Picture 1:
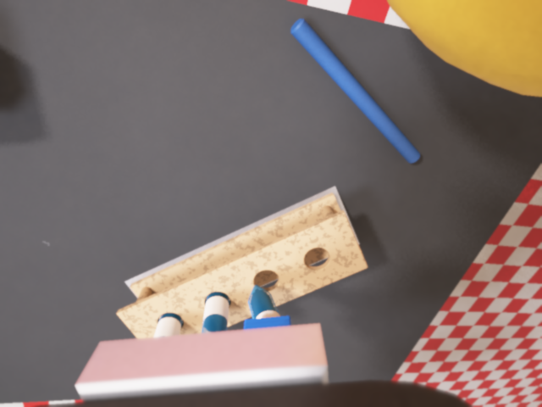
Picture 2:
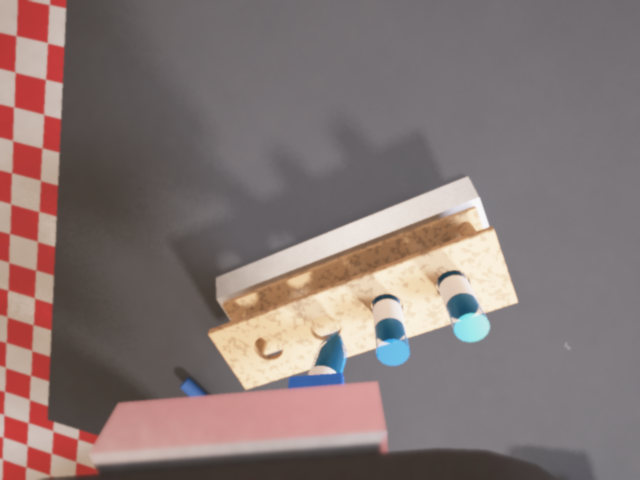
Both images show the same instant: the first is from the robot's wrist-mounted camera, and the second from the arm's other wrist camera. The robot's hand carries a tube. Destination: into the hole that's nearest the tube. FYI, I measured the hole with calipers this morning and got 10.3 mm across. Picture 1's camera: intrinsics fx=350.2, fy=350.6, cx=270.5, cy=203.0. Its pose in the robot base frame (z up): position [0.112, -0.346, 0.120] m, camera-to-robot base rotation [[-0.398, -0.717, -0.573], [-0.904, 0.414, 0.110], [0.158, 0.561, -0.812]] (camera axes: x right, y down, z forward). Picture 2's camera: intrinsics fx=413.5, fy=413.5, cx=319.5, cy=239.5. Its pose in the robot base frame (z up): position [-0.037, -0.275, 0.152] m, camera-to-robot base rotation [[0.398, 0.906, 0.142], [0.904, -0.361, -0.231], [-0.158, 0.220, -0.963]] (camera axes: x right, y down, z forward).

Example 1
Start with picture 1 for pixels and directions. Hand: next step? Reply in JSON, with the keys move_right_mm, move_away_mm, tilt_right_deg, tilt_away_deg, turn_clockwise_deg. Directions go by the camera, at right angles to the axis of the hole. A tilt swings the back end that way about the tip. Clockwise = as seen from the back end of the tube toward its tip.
{"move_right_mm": 4.4, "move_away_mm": 0.0, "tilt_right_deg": -10, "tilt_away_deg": 1, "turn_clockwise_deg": 0}
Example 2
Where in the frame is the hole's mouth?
(266,281)
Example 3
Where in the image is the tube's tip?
(255,287)
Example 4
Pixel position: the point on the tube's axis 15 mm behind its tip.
(264,312)
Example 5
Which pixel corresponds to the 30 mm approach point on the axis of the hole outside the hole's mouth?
(271,337)
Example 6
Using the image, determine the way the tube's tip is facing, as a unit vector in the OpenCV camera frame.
[-0.24, -0.36, 0.90]
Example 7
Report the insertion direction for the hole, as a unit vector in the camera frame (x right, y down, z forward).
[-0.07, -0.39, 0.92]
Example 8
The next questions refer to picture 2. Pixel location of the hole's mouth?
(325,328)
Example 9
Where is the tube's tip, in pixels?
(337,335)
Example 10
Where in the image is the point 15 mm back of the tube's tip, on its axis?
(327,366)
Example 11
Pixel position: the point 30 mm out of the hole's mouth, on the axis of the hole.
(318,395)
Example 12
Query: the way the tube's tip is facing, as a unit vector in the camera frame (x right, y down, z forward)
[0.24, -0.42, 0.88]
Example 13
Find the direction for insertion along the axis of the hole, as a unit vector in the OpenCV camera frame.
[0.07, -0.41, 0.91]
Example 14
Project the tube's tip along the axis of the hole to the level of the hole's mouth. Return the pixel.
(338,328)
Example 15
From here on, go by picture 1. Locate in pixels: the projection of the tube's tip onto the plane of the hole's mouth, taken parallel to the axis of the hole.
(255,282)
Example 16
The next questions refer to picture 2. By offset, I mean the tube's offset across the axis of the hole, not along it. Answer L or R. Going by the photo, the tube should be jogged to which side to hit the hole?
L
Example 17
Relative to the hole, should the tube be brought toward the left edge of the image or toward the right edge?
It should be brought toward the left edge.
